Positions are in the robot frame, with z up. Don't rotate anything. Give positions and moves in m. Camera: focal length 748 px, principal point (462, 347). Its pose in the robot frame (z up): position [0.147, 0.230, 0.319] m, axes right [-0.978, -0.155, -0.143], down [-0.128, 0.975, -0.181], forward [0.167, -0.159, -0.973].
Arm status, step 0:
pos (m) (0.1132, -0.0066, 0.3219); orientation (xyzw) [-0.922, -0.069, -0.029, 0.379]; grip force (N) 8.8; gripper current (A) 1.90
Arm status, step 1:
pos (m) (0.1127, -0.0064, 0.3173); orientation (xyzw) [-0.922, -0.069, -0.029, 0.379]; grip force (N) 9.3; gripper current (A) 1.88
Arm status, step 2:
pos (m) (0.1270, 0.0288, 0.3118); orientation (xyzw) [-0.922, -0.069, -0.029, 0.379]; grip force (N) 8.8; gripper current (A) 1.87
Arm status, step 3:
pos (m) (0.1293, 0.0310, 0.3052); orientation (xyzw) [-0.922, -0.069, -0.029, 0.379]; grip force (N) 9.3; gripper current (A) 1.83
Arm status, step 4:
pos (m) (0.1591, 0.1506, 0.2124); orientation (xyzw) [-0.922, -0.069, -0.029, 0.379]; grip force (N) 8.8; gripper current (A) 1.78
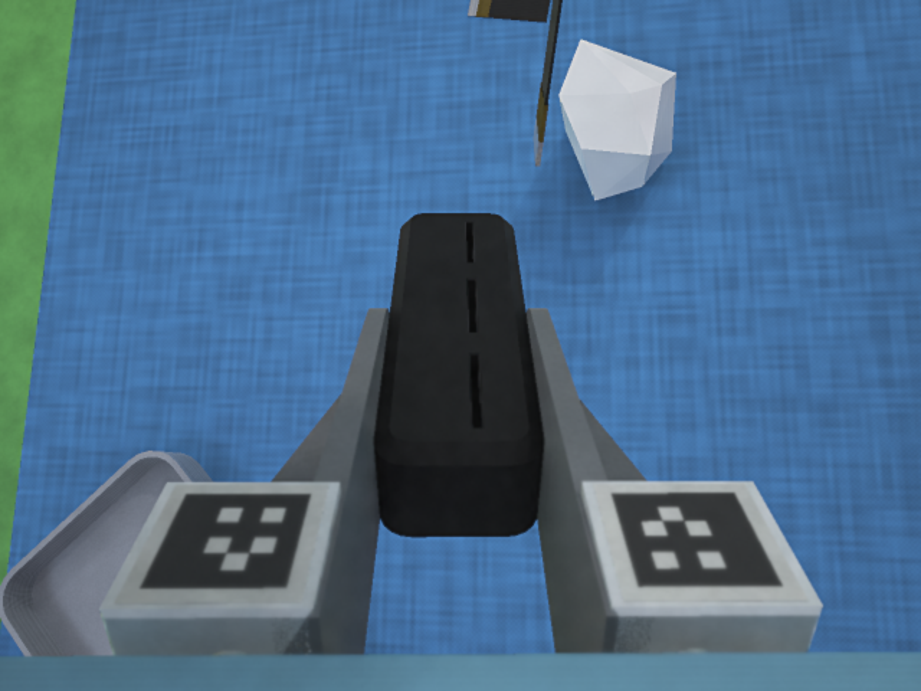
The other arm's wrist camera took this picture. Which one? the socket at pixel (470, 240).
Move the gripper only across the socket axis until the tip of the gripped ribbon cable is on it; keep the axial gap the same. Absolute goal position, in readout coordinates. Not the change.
(0.1704, 0.1518, 0.2135)

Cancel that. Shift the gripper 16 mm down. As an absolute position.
(0.1591, 0.1506, 0.1964)

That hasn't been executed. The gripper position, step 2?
(0.1270, 0.0288, 0.3118)
